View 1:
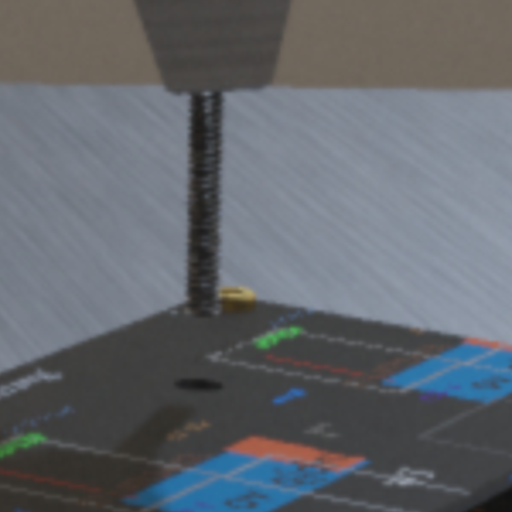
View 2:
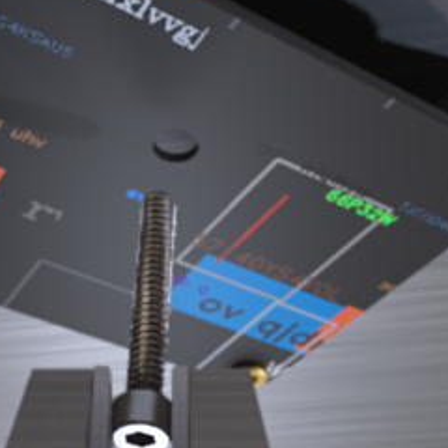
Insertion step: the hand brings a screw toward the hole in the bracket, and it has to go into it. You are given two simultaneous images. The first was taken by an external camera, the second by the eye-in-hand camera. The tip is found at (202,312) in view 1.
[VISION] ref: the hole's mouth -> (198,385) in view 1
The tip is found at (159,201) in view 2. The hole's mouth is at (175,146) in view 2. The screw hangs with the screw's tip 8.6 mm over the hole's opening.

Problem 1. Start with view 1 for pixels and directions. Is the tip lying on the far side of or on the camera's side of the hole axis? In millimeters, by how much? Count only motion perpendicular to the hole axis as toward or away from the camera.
camera's side, 1.7 mm
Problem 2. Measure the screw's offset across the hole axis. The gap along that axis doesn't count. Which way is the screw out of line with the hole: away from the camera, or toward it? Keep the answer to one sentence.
It is out of line toward the camera.
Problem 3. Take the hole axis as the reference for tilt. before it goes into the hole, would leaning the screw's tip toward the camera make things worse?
no
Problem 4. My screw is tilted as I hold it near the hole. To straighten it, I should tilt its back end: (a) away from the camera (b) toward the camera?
a
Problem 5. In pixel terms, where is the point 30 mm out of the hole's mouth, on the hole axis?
(213,115)
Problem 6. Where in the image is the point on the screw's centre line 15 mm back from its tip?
(205,178)
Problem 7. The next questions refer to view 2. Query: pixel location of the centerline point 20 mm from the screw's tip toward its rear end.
(147,345)
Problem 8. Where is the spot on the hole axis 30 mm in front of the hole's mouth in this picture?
(170,361)
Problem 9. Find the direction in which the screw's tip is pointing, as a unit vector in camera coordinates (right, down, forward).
[0.05, -0.85, 0.53]
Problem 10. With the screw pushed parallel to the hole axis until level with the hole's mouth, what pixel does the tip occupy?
(161,145)
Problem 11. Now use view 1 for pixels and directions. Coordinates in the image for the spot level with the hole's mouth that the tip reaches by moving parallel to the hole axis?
(198,389)
